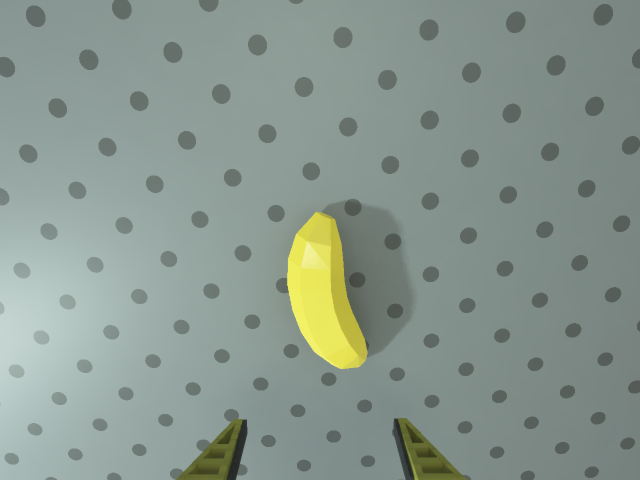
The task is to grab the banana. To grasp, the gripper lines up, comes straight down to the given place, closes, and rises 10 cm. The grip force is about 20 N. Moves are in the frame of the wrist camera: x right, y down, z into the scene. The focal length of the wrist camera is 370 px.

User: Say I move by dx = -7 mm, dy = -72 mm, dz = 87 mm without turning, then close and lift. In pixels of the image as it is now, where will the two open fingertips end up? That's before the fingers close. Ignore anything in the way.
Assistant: [266, 214] and [349, 214]

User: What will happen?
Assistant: The fingers miss it, and close on air.
